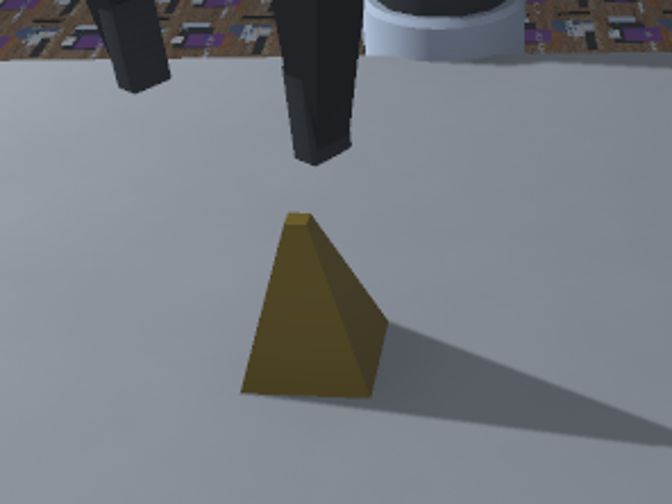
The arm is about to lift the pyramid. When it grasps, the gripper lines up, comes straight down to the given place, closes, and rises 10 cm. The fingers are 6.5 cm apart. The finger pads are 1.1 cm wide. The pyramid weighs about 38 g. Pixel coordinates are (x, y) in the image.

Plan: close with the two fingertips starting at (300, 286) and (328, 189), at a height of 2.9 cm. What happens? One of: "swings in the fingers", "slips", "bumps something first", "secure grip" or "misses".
bumps something first
